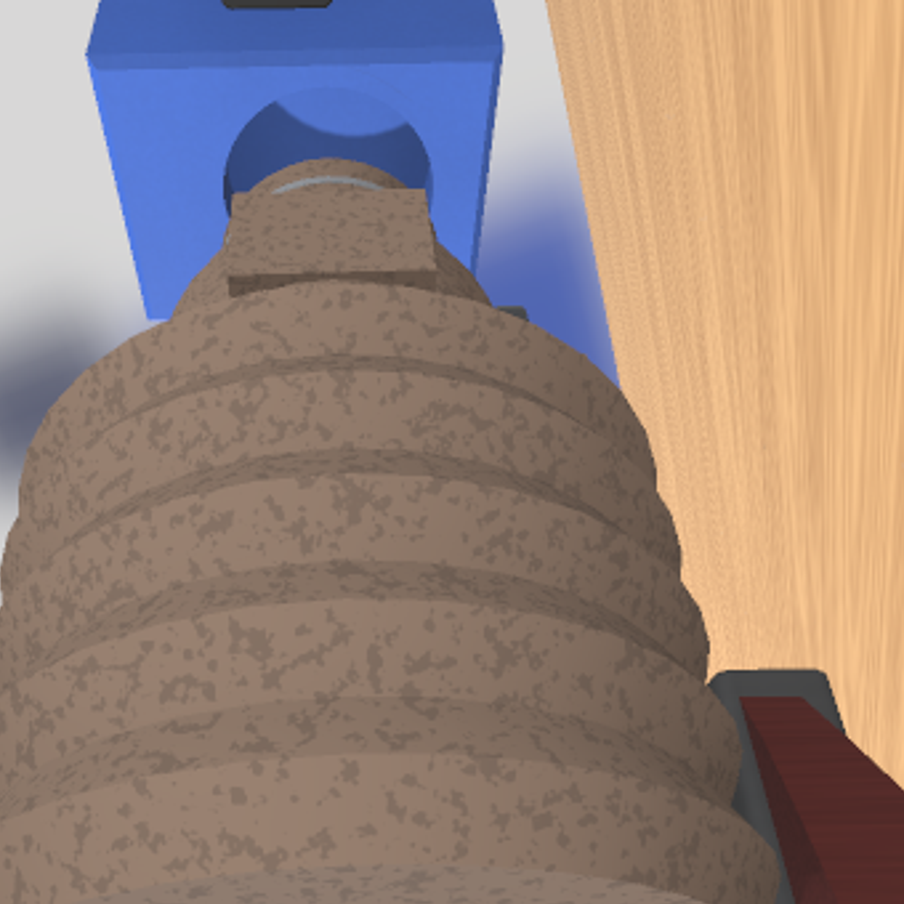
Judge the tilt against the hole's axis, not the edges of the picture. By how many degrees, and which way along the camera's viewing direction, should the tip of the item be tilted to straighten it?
2° toward the camera
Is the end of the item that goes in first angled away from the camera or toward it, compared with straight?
away
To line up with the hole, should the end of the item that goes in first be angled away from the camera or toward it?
toward
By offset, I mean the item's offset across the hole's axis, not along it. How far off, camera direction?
2.3 mm too close to the camera.
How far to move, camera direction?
2.3 mm away from the camera.
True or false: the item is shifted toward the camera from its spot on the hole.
True
